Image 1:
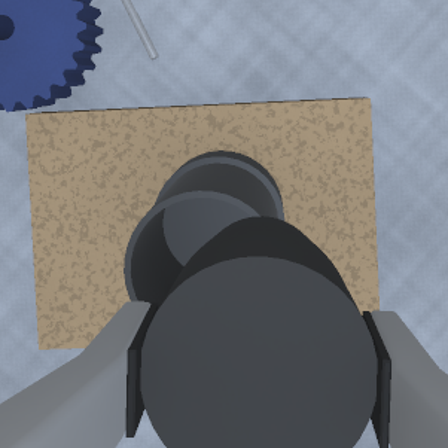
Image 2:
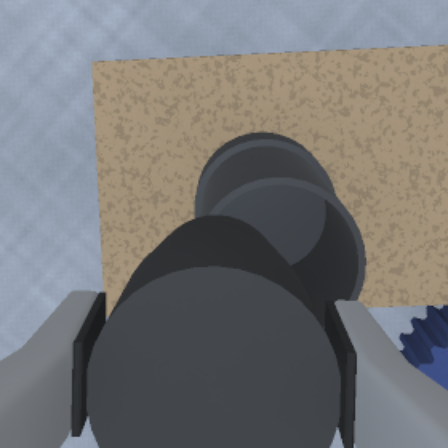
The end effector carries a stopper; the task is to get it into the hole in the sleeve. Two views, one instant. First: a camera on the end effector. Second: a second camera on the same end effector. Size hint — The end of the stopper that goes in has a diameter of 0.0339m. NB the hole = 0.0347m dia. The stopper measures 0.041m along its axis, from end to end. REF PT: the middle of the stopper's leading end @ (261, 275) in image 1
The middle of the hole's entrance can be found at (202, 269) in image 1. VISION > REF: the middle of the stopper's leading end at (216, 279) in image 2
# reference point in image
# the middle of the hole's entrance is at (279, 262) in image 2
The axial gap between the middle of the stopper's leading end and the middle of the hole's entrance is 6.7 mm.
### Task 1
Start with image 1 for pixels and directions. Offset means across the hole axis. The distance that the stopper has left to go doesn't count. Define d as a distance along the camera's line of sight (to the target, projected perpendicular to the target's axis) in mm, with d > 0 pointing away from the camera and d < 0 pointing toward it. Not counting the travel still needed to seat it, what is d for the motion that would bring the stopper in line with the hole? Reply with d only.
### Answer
3.6

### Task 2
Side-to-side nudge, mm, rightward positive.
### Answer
-13.5 mm

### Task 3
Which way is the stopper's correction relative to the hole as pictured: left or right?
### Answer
Left

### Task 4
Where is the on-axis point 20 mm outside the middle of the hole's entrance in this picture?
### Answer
(191, 304)

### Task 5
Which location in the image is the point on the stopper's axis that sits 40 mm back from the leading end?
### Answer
(258, 372)

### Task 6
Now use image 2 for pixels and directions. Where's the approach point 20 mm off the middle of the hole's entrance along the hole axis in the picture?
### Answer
(290, 301)

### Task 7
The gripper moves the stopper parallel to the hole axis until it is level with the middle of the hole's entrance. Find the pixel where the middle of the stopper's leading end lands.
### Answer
(216, 267)

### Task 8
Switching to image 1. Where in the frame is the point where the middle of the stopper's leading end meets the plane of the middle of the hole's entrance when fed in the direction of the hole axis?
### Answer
(261, 265)
